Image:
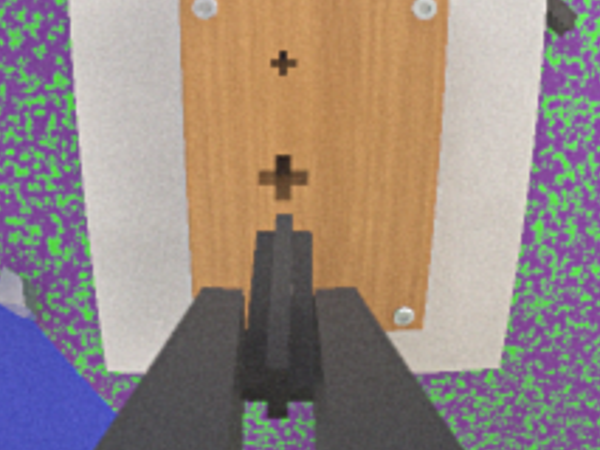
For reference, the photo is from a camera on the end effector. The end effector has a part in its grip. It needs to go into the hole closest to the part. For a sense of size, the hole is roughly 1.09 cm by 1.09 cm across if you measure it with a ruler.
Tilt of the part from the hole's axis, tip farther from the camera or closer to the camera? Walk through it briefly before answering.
If it were straight, the part would be seen about 28° from end-on
It's seen about 32° from end-on
Its rear end leans 32 - 28 = 4° farther from the camera, so its tip points closer to the camera
Final answer: closer
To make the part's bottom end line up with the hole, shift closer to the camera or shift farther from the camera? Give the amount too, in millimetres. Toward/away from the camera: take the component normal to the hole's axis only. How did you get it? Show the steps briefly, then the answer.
Tip at x=284, y=237, hole at x=283, y=177
Gap along the axis ≈ 22.9 mm
Pushed straight in, it lands at x=283, y=188
Its miss has a component of 10.6 px farther from the camera
Scale that way ≈ 4.27 px/mm
Offset = 10.6 / 4.27 = 2.5 mm
Final answer: 2.5 mm closer
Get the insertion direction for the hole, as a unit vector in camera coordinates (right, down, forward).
[0.00, -0.27, 0.96]
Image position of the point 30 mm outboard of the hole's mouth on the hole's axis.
x=284, y=243
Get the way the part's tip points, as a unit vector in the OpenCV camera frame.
[0.03, -0.35, 0.93]
